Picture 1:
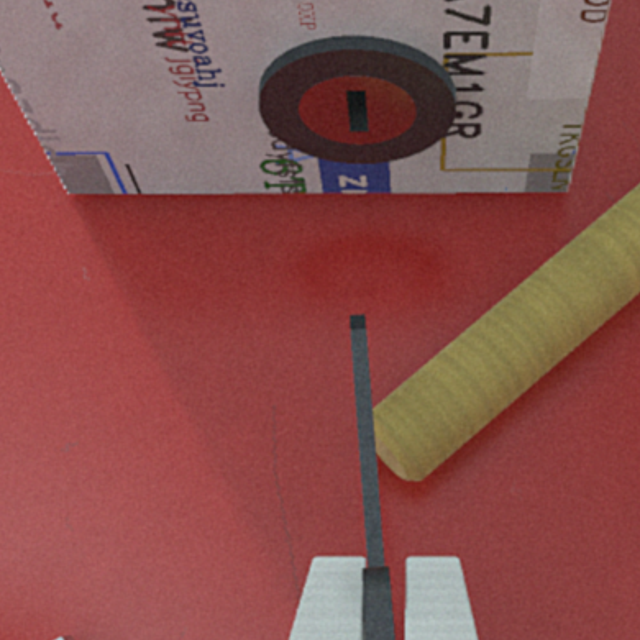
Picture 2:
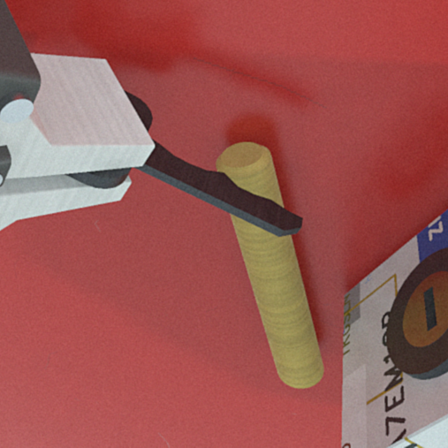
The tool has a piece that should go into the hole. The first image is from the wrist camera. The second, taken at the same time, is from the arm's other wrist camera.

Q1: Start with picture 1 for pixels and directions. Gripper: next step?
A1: Swing the piece's back end 5 degrees to the left, pivoting on its tip. Move the piece 3.2 mm nearer to the camera. Then push it straight in.
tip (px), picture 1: (357, 318)
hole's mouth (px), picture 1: (357, 111)
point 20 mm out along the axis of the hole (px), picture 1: (355, 266)
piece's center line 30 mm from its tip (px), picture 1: (376, 569)
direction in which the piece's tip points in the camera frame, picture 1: [-0.08, -0.97, 0.21]
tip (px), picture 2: (299, 225)
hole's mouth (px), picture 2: (430, 308)
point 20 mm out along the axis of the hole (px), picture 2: (325, 252)
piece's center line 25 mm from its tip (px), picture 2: (170, 164)
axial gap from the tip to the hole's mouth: 25.0 mm
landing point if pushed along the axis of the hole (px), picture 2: (428, 294)
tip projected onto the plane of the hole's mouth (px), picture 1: (359, 126)
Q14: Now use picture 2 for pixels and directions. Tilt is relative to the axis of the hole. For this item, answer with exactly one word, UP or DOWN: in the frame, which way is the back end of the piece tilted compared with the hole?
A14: DOWN
